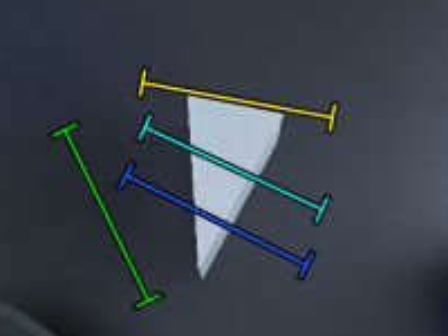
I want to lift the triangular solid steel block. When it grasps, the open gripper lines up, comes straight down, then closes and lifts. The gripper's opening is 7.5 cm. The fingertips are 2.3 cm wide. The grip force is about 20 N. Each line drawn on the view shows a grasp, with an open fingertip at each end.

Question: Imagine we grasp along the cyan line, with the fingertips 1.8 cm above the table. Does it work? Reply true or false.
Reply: true
